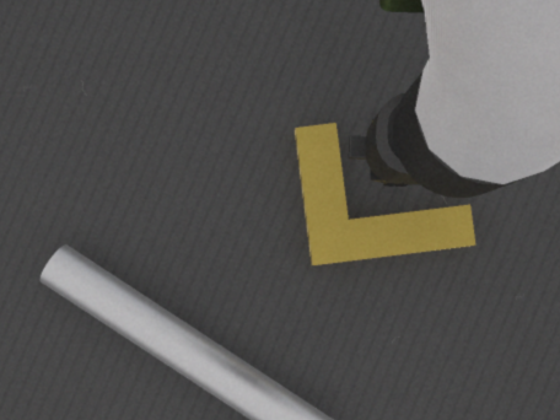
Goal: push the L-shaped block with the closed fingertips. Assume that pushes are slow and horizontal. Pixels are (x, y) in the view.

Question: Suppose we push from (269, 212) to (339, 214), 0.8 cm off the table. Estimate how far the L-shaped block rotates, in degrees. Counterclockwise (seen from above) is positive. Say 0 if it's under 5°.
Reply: 0
